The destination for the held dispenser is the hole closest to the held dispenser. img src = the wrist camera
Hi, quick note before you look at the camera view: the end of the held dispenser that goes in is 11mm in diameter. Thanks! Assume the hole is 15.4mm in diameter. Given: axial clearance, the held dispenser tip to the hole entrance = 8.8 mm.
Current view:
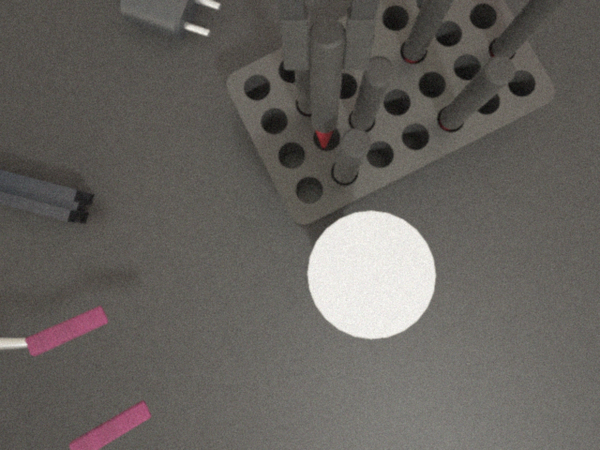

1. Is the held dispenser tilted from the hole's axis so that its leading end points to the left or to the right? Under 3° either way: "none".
none
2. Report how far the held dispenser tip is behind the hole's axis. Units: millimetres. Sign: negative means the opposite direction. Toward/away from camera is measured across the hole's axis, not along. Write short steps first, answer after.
Leading end at (323, 146), hole at (326, 137)
Gap along the axis ≈ 8.8 mm
Pushed straight in, it lands at (323, 150)
Its miss has a component of 12.7 px toward the viewer
Scale that way ≈ 1.76 px/mm
Offset = 12.7 / 1.76 = 7.2 mm
Answer: -7.2
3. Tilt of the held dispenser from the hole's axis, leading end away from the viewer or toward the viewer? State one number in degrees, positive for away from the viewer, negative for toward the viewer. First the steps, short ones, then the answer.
If it were straight, the held dispenser would be seen about 15° from end-on
It's seen about 26° from end-on
Its rear end leans 26 - 15 = 11° away from the viewer, so its leading end points toward the viewer
Answer: -11
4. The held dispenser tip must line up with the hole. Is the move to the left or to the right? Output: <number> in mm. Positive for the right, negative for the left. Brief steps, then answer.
Leading end at (323, 146), hole at (326, 137)
Gap along the axis ≈ 8.8 mm
Pushed straight in, it lands at (323, 150)
Its miss has a component of 2.0 px to the left
Scale that way ≈ 1.79 px/mm
Offset = 2.0 / 1.79 = 1.1 mm
Answer: 1.1
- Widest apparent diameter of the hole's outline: 27 px
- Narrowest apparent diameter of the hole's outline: 27 px
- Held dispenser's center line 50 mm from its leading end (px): (325, 92)
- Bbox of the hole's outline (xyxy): [313, 124, 340, 151]
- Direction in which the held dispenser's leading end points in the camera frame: [0.04, 0.26, 0.97]
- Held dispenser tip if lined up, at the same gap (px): (327, 133)
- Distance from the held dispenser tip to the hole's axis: 7.3 mm
